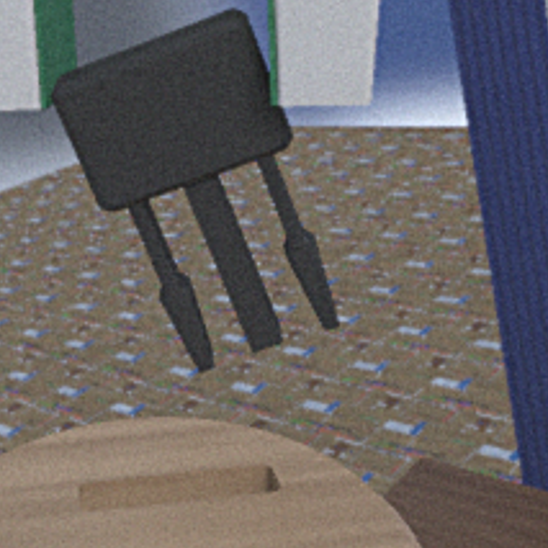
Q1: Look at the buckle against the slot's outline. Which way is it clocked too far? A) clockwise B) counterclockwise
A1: A

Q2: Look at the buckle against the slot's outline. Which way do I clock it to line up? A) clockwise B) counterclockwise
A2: B

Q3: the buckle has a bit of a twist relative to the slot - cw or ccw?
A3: cw

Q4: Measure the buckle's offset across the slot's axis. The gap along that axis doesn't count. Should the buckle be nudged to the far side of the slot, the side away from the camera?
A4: No

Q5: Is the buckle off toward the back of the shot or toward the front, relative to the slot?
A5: Toward the back

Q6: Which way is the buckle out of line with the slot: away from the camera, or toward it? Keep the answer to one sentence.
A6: It is out of line away from the camera.

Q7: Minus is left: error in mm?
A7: 10.0 mm

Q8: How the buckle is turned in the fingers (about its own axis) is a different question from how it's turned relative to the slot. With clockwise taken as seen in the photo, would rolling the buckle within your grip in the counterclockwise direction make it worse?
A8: Yes

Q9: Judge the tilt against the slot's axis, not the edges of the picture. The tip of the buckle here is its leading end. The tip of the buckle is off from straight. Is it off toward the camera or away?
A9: away

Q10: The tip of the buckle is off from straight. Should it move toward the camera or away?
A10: toward

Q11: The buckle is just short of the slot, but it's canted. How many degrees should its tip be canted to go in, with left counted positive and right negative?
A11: +20°

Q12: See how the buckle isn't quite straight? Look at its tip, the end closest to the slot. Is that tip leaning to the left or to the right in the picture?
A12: Right

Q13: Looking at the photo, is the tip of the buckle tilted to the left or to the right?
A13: To the right.
